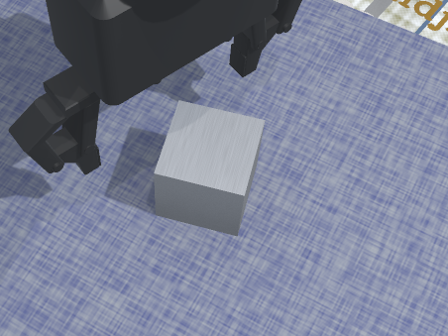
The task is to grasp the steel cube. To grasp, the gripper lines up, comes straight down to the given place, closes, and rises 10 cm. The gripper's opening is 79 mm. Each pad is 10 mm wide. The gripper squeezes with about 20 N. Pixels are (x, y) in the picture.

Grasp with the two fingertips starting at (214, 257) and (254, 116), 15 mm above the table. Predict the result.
It's held firmly, and lifts cleanly.
